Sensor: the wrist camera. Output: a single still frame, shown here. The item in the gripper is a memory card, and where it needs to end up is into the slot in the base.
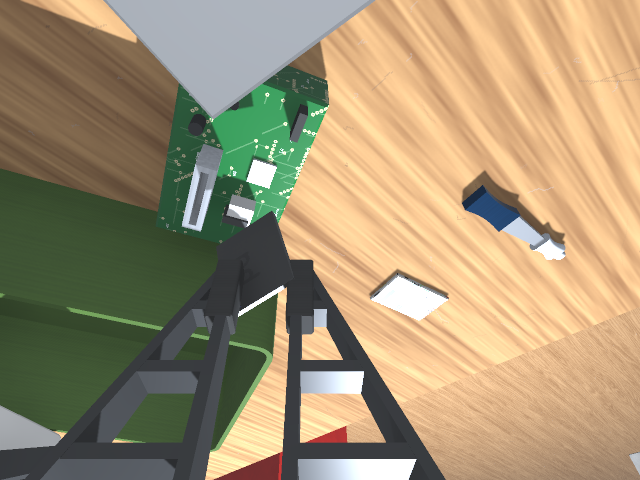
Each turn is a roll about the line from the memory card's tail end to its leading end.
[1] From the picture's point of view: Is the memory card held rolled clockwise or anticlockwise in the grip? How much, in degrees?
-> anticlockwise, 30°
